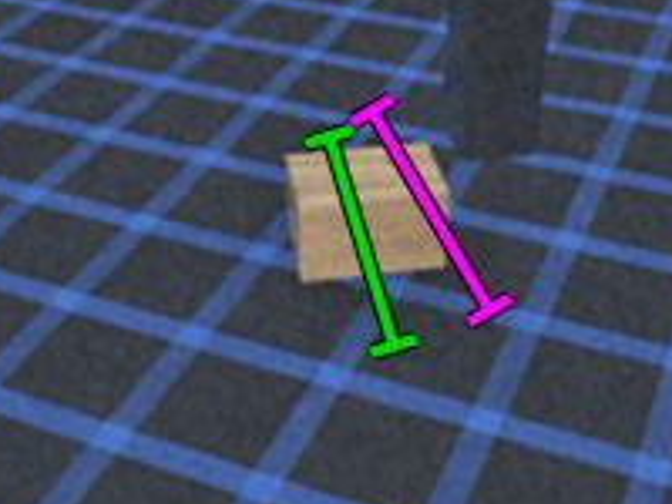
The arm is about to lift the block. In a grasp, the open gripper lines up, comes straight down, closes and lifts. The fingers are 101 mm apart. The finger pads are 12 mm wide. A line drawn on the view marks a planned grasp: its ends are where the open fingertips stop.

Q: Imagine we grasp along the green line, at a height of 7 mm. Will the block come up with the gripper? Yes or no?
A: Yes
